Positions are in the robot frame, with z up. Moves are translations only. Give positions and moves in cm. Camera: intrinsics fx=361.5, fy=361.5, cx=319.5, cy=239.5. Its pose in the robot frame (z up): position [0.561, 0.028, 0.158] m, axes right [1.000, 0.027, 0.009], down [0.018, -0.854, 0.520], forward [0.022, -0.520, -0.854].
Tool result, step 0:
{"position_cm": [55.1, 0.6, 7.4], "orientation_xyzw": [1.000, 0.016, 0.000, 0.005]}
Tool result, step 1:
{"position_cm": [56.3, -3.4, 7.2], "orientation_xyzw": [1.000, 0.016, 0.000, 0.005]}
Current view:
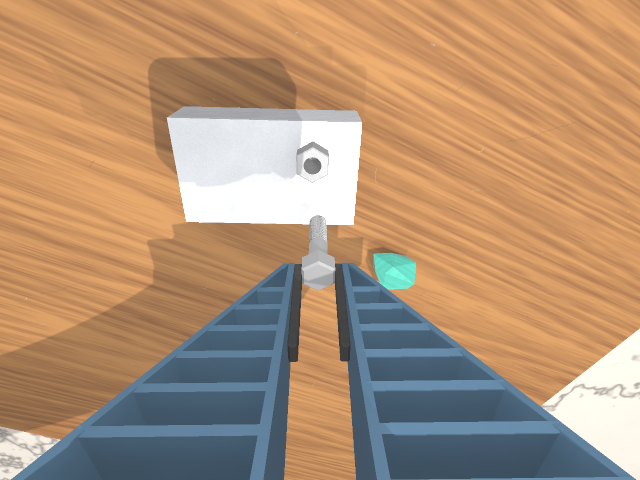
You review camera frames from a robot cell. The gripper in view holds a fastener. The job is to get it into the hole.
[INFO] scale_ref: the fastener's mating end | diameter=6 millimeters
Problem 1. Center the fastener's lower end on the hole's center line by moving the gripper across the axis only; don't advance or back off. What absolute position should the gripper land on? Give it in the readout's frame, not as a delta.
[56.1, -2.0, 7.2]
